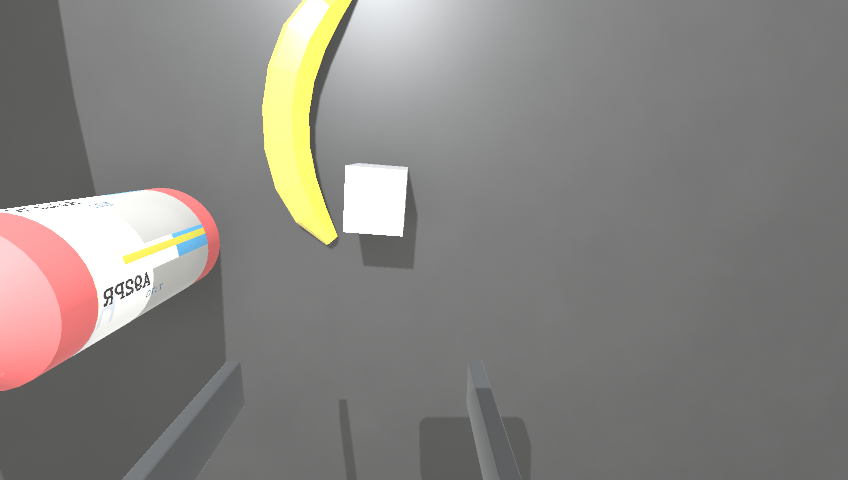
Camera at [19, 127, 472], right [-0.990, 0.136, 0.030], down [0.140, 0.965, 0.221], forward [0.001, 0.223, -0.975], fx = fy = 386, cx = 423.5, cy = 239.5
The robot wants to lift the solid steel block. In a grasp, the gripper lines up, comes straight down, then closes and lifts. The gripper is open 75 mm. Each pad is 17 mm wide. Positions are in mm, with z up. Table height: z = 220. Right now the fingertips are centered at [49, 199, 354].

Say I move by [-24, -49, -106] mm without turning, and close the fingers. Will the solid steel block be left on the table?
No.

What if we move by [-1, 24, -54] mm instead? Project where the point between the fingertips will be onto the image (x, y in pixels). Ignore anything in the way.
[383, 359]

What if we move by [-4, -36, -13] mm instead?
[353, 267]
